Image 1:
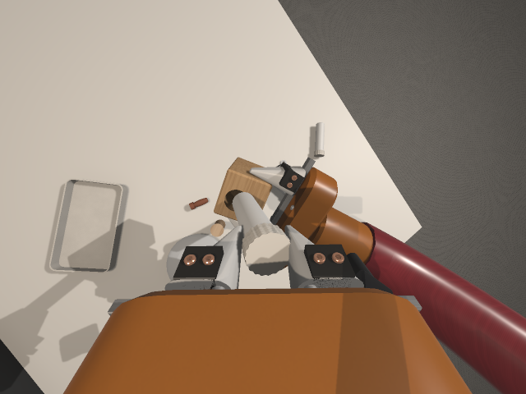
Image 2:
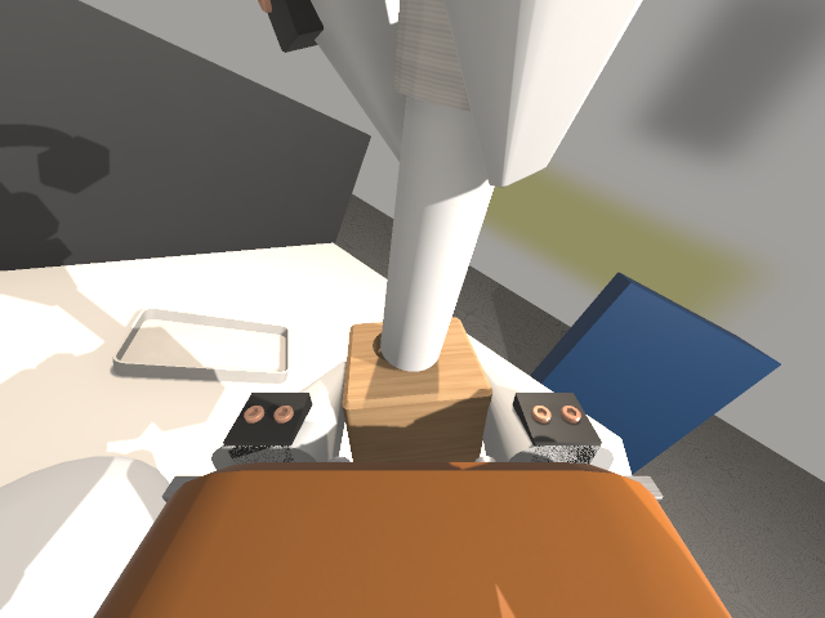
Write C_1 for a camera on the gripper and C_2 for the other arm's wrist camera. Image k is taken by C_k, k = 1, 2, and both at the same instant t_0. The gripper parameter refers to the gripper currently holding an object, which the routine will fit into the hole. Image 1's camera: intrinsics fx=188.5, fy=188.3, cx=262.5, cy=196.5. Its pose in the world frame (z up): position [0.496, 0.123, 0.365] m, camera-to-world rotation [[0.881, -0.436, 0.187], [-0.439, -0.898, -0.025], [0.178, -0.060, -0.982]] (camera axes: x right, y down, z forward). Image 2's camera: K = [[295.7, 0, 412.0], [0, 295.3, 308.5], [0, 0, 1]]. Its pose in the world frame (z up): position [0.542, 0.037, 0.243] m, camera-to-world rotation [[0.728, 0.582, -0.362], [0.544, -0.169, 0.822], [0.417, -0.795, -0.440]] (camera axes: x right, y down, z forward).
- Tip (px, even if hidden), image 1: [243, 202]
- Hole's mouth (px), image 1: [236, 200]
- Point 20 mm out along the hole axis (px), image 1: [233, 209]
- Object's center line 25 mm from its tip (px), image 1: [248, 212]
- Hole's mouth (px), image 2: [402, 343]
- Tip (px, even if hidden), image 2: [410, 348]
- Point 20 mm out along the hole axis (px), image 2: [401, 298]
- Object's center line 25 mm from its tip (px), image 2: [421, 295]
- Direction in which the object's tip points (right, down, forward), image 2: [-0.14, 0.72, 0.68]
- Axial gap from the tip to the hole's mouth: 0.003 m
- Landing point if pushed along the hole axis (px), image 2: [410, 355]
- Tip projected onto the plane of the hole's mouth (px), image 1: [243, 201]
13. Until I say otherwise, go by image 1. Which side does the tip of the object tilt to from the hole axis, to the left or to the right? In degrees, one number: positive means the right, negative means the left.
-13
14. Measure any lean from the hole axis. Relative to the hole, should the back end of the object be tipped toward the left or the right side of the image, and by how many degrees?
Toward the left side, 13 degrees
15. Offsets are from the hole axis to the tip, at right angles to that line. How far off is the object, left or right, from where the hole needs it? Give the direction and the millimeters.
7 mm right
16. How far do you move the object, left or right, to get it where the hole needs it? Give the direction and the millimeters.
7 mm left
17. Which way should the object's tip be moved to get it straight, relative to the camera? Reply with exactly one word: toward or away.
toward
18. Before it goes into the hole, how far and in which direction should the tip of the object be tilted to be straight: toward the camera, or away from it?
6° toward the camera
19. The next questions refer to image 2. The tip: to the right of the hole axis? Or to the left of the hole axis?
Right
